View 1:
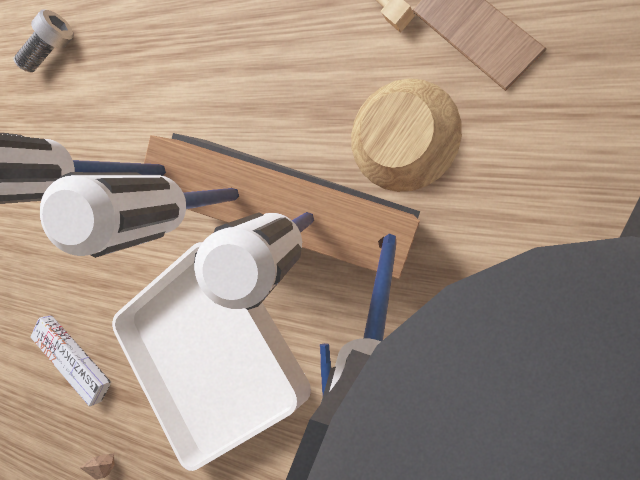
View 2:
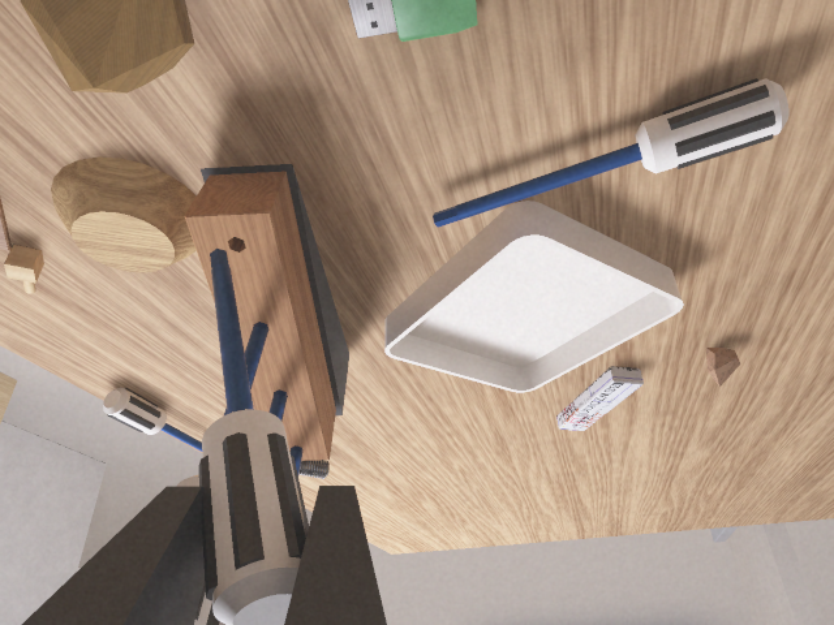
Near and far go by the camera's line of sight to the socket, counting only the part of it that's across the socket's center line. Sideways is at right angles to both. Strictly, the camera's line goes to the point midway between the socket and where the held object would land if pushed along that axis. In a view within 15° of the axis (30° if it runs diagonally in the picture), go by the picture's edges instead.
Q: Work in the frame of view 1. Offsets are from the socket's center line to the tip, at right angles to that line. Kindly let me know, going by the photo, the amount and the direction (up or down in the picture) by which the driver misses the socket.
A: Up, 3 mm
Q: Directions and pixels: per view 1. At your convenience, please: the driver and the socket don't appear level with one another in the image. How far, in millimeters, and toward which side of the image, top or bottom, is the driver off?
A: Toward the top, 3 mm
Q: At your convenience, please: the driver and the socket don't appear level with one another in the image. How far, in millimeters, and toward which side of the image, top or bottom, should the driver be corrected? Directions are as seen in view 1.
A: Toward the bottom, 3 mm
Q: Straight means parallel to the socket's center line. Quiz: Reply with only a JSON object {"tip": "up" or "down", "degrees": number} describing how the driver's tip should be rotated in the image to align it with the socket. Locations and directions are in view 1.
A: {"tip": "down", "degrees": 17.6}
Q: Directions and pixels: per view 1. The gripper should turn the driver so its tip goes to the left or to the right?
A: So the tip goes to the left.
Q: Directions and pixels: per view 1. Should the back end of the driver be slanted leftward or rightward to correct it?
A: It should be slanted rightward.
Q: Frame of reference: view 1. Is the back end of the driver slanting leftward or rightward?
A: It slants leftward.
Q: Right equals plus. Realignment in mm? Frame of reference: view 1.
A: -2 mm
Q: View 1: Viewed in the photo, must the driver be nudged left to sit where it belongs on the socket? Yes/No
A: Yes
